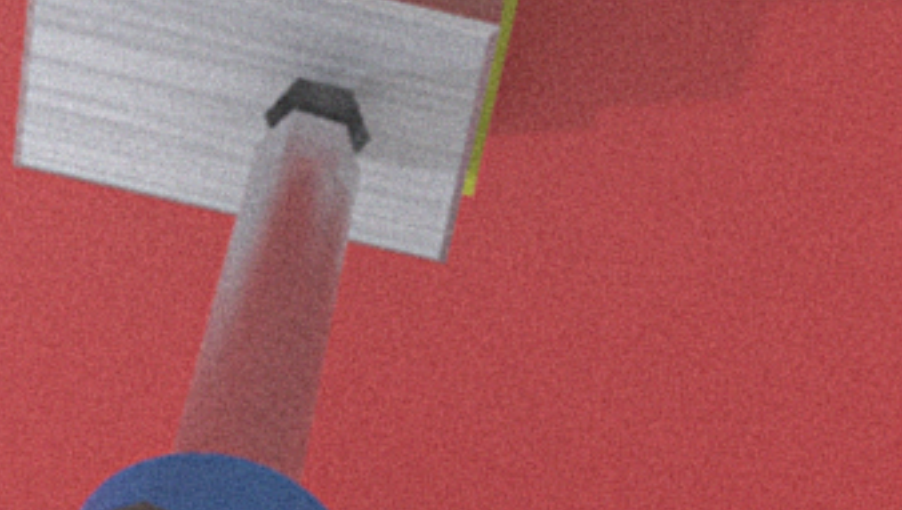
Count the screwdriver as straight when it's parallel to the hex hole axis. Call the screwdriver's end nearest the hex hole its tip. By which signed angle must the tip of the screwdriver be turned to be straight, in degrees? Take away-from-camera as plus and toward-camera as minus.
+2.6°

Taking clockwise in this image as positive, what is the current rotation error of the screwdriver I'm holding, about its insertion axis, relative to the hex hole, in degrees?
+4.7°
